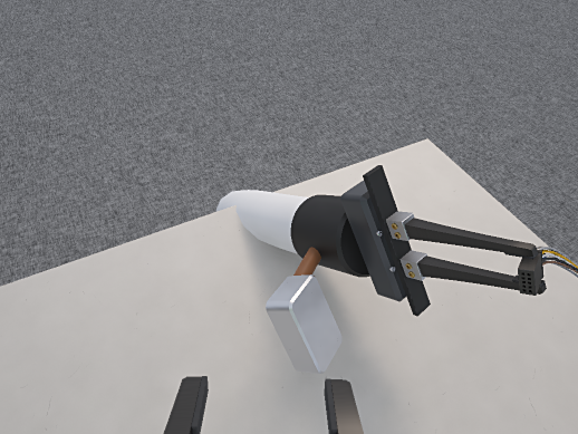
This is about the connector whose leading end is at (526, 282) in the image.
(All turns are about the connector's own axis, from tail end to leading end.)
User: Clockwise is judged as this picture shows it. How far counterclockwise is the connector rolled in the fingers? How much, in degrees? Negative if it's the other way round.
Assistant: -8

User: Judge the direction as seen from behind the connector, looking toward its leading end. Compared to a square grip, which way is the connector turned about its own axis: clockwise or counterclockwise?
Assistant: counterclockwise

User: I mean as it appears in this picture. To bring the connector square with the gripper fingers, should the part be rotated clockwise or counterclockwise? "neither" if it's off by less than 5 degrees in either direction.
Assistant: counterclockwise
